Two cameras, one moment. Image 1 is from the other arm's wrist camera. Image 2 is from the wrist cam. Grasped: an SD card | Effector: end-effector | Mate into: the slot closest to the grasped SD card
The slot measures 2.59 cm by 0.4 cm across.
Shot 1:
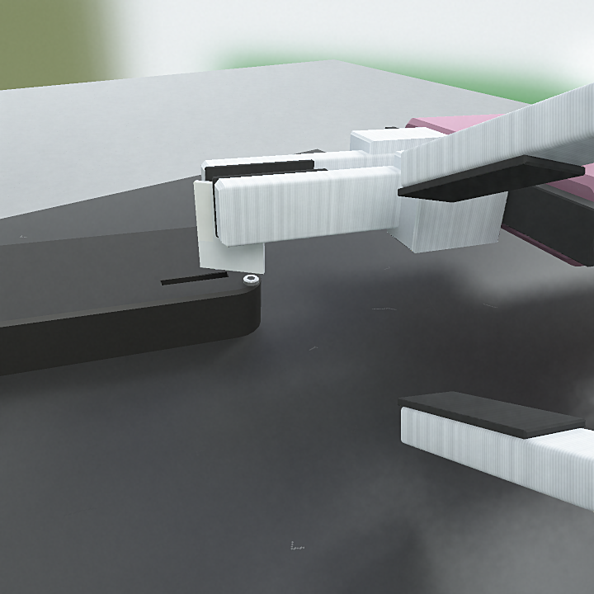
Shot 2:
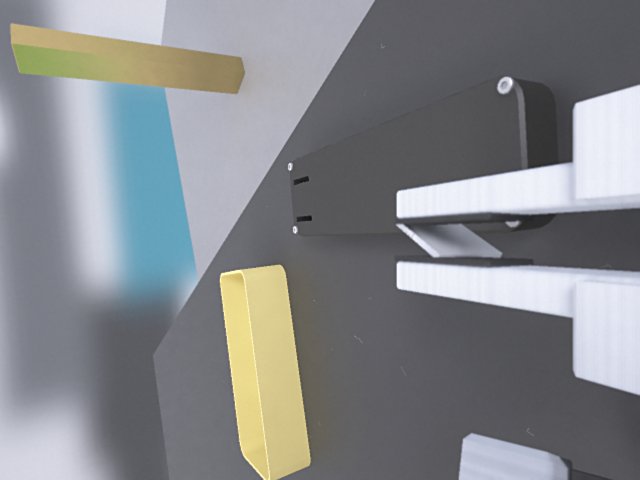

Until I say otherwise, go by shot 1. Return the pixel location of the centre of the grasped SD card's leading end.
(232, 269)

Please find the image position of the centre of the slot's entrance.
(195, 278)

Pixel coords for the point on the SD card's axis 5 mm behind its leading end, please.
(231, 257)

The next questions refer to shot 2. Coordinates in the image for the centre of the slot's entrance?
(468, 202)

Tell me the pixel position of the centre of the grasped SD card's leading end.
(477, 238)

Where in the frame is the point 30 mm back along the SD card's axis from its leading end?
(420, 238)

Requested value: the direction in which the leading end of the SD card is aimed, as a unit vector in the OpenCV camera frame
[0.87, 0.00, 0.49]

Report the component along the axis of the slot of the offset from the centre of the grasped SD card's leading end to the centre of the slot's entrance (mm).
10 mm

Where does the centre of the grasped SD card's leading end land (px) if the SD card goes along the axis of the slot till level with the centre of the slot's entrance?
(495, 236)

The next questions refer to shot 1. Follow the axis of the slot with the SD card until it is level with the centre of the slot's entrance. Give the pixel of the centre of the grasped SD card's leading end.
(232, 294)

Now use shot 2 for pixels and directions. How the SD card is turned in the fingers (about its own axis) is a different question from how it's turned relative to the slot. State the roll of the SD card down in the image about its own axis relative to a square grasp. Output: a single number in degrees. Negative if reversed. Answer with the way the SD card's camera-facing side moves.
31

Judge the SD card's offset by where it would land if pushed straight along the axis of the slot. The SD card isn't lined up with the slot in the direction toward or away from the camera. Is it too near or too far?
Too near

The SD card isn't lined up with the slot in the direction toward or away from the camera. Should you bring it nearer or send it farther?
Farther

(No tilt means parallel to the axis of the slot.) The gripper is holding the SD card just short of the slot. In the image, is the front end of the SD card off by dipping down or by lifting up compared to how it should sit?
down

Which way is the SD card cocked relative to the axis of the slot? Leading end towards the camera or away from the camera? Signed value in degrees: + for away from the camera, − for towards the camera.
0

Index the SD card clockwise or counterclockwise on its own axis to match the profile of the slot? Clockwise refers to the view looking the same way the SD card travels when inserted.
Counterclockwise
